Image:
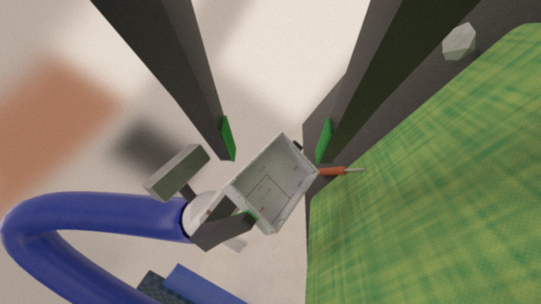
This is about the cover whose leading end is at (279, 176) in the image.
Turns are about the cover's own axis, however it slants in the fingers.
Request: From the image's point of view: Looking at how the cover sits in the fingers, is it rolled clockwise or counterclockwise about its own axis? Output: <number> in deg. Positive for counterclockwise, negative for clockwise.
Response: -6.0
